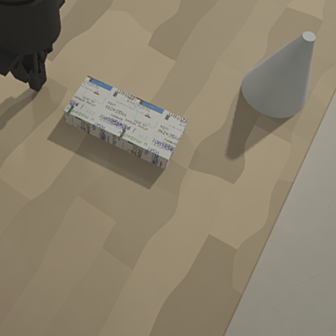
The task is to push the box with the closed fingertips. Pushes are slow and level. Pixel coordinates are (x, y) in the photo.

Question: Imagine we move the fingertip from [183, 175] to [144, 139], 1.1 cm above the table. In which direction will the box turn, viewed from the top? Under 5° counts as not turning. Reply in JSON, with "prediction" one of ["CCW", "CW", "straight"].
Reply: {"prediction": "straight"}
